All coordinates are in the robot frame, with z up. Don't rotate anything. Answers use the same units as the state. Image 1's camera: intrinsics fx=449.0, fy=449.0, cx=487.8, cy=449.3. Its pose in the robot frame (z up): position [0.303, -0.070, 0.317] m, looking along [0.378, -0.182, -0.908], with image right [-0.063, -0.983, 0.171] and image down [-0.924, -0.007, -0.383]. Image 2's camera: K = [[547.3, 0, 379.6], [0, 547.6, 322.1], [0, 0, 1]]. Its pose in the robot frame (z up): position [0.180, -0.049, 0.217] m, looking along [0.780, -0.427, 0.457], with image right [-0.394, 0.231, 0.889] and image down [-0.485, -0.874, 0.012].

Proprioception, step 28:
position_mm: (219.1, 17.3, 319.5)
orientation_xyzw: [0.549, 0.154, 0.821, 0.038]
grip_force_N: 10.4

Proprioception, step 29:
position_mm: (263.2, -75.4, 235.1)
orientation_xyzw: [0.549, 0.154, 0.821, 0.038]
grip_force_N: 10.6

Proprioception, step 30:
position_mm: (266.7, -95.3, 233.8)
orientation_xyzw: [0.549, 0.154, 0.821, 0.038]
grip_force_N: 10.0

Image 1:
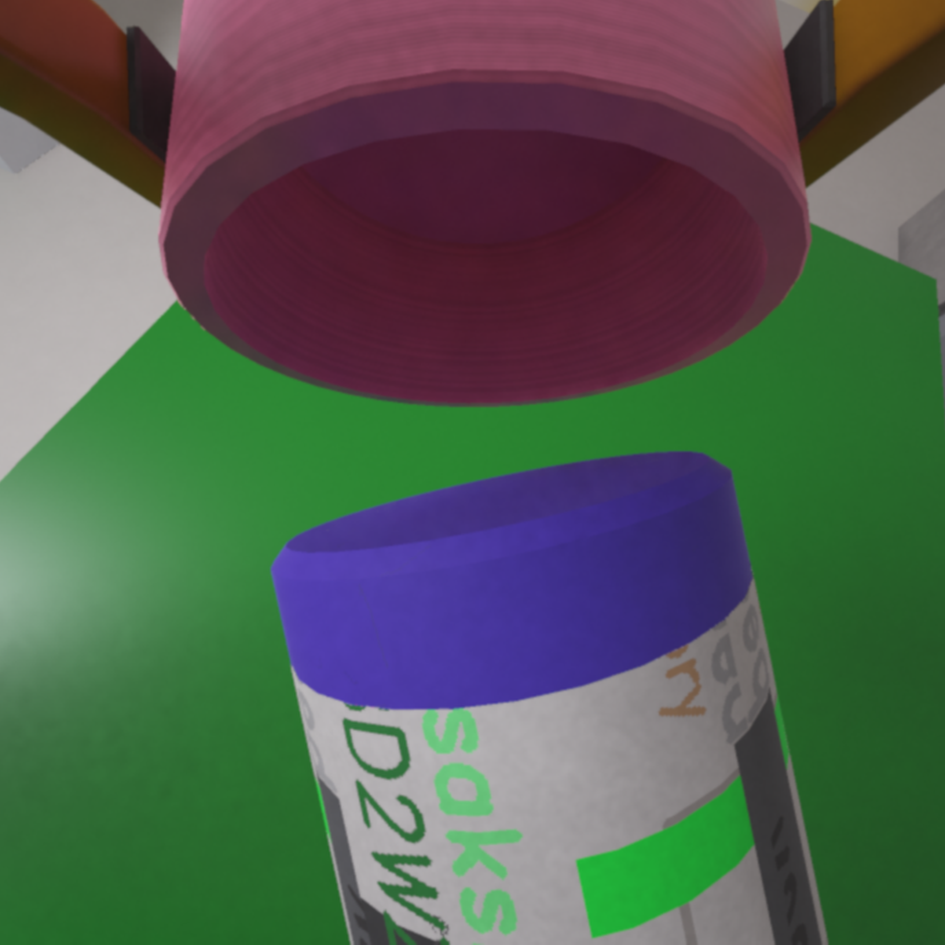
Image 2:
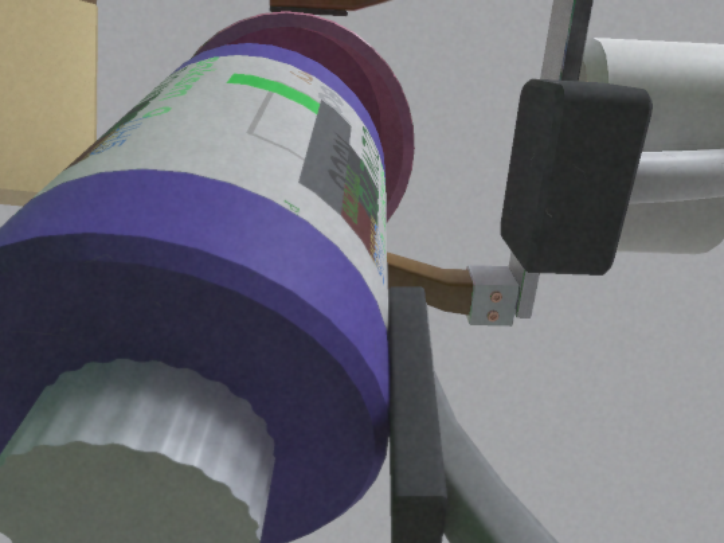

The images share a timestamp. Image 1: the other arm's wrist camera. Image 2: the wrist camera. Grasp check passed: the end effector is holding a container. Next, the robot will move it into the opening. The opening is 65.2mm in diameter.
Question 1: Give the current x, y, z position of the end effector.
(266.7, -95.3, 233.8)
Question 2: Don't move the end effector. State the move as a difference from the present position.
(0.0, 0.0, 0.0)
